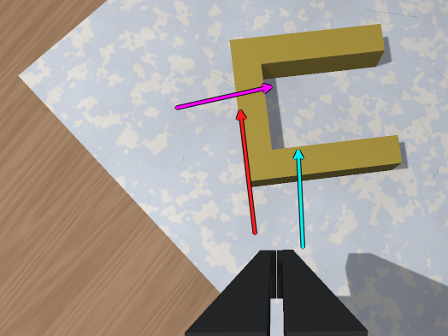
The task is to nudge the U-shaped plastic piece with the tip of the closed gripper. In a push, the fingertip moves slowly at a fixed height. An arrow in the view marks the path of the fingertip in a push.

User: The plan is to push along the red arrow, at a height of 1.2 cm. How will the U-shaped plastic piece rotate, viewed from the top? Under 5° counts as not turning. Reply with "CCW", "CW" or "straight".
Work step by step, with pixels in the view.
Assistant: The push goes from (255, 233) to (240, 111).
In the view, it goes mostly up.
The center of mass is at (300, 108).
The push's line passes left of the center of mass.
Pushing up, left of the center of mass, turns it clockwise.
Answer: CW
